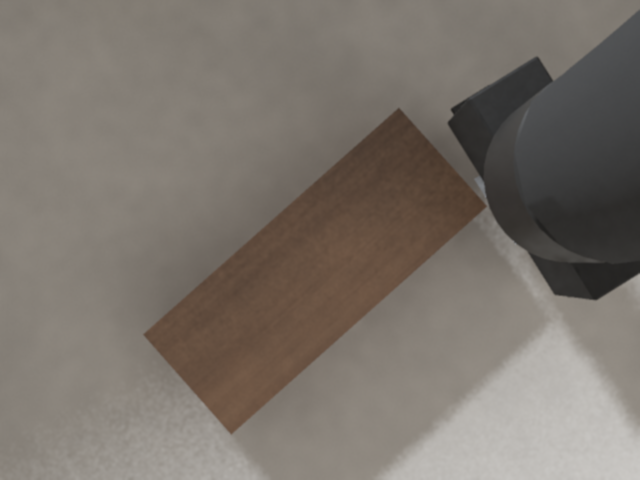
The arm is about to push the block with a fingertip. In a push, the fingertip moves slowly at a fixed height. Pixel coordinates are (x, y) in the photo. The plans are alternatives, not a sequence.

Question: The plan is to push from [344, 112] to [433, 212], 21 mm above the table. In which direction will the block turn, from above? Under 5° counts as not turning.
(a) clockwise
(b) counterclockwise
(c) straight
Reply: a

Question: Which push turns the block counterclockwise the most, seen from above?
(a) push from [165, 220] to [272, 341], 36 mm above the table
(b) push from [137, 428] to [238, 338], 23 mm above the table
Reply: (a)

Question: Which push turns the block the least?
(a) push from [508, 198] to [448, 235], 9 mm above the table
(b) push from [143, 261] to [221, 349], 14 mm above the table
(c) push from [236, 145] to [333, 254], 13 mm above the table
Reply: (a)

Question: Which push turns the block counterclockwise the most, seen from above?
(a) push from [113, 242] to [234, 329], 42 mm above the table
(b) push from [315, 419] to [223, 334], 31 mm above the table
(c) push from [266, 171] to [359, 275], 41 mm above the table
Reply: (a)
